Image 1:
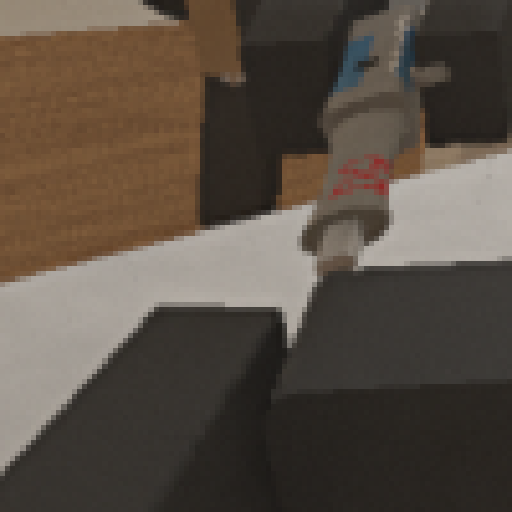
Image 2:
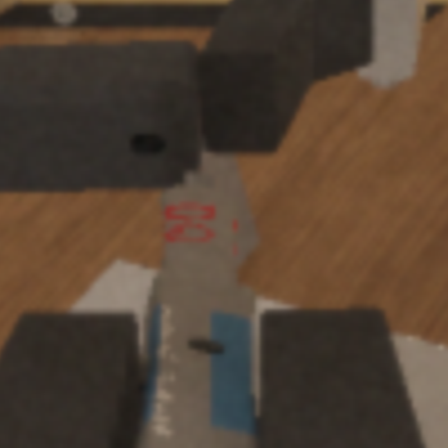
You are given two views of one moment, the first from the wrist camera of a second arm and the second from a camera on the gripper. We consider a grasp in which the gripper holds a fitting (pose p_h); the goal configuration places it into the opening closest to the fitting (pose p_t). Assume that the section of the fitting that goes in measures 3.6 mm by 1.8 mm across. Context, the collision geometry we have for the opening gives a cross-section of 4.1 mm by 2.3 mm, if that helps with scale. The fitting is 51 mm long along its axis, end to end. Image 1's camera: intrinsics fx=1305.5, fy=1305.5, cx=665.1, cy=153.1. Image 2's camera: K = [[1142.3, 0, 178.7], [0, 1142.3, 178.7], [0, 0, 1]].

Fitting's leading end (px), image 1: [335, 266]
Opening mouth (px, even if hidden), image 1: [401, 334]
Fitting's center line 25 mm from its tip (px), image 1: [369, 134]
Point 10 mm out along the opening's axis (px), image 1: [418, 264]
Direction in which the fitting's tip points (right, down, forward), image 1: [0.10, 0.44, -0.89]
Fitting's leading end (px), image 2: [200, 181]
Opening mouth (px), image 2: [147, 144]
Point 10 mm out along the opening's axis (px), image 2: [137, 182]
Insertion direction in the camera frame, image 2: [0.08, -0.42, 0.90]
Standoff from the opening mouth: 10 mm
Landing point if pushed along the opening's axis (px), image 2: [206, 142]
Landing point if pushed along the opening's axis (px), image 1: [310, 338]
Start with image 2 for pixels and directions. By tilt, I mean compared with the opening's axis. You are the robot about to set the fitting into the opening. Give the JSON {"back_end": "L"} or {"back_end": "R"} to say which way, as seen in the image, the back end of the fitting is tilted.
{"back_end": "R"}
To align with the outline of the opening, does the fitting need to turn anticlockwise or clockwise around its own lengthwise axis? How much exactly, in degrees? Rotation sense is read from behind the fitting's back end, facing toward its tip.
Can't tell exactly from this view: probably between 2° anticlockwise and 31° anticlockwise. A closer look or another angle would help.
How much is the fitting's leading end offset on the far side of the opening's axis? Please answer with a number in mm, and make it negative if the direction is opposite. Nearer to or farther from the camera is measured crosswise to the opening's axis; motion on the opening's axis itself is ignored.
-2
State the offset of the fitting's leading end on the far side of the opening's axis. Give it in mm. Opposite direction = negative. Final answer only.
-2
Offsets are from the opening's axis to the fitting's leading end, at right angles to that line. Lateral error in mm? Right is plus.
6 mm
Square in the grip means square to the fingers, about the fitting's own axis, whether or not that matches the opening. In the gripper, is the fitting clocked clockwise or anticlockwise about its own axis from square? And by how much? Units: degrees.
Can't tell exactly from this view: somewhere between 37° clockwise and 9° clockwise. A closer look or another angle would help.
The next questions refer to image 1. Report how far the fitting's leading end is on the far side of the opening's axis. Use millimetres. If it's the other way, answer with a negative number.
2
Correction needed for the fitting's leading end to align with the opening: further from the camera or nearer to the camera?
Nearer
